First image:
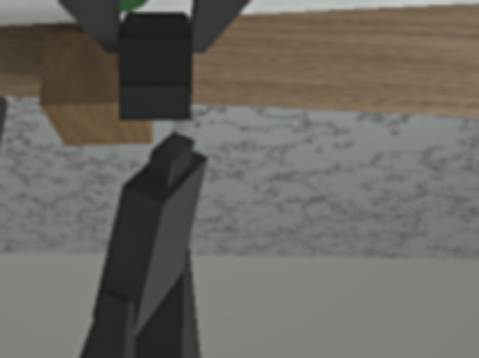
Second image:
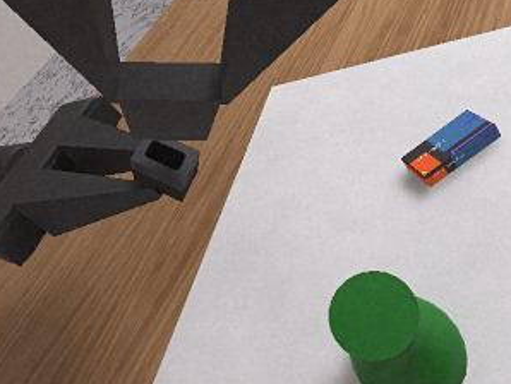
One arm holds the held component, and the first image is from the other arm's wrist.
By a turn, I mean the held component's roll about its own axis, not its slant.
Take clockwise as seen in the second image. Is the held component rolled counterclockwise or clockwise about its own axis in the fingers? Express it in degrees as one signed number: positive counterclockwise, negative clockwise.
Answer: 0
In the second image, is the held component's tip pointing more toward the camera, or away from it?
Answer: Away
